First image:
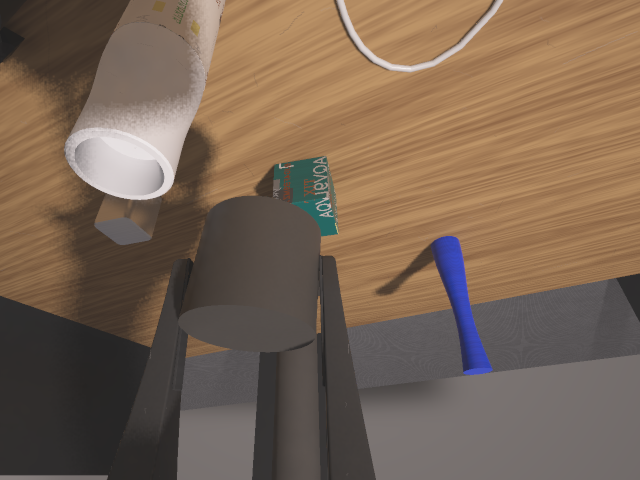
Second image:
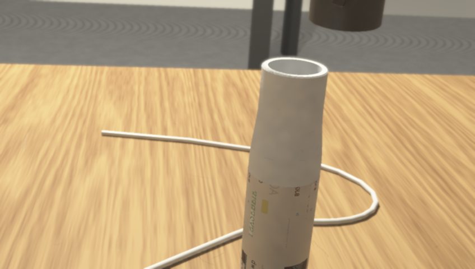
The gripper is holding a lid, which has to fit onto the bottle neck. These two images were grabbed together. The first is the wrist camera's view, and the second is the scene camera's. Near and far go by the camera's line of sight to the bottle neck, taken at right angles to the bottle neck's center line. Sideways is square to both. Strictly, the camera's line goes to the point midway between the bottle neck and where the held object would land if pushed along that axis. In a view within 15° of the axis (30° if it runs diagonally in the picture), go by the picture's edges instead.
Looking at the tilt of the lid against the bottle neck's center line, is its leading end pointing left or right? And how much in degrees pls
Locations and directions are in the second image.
0°

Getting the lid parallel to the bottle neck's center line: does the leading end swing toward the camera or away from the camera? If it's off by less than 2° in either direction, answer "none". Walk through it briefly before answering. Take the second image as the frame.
If it were straight, the lid would be seen about 79° from end-on
It's seen about 74° from end-on
Its back end leans 79 - 74 = 5° toward the camera, so its leading end points away from the camera
=> Toward

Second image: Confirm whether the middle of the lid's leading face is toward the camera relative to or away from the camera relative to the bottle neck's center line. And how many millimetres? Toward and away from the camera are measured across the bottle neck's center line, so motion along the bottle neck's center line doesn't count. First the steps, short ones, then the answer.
The second image: leading end at [344, 20], bottle neck at [295, 66]
The first image: leading end at [264, 232], bottle neck at [121, 169]
Let g be the gap along the axis, d the offset away from the second image's camera, and s the offset to the right in the second image
s ≈ 19.3 mm
In the second image it looks 23.5 mm out along the axis: 0.96 g + 0.28 d - 0.01 s = 23.5
In the first image it looks 40.3 mm across the axis (right is positive): 0.71 d + 0.7 s = 40.3
Solving: g = 13.7 mm, d = 37.7 mm
=> Away, 37.7 mm
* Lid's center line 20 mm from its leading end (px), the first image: [254, 293]
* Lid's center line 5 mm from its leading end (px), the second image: [345, 10]
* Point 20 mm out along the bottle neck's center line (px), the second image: [300, 20]
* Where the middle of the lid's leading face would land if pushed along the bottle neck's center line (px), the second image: [340, 49]
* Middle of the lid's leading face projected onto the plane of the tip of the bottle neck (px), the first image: [266, 196]
